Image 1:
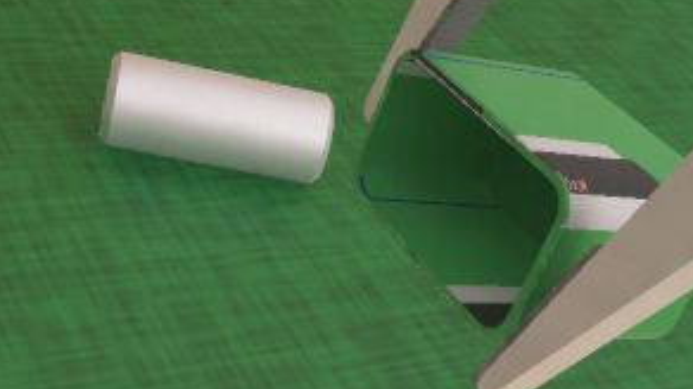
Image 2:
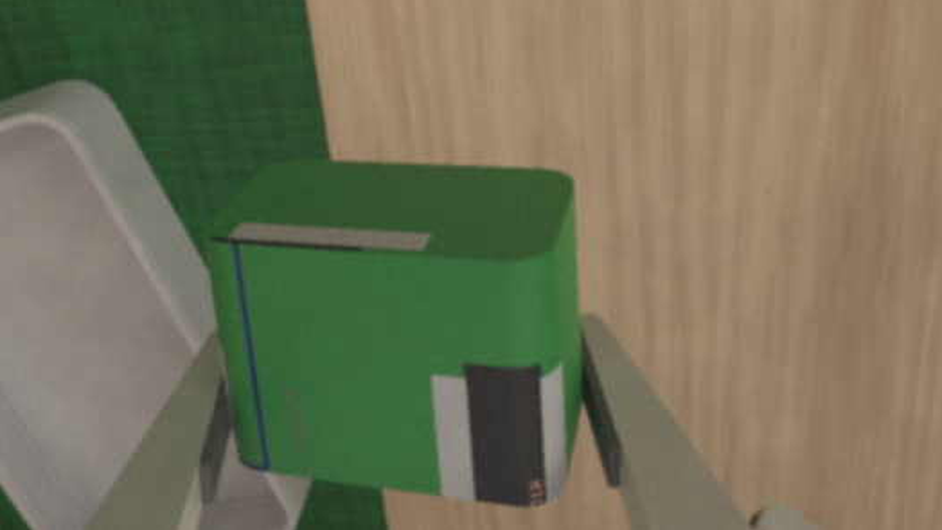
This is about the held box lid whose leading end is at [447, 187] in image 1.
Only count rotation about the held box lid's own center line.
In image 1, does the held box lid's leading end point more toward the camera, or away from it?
toward

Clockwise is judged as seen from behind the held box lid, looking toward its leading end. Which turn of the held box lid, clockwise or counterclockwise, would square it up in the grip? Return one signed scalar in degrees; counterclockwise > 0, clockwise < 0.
18

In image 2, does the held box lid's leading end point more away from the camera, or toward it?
away
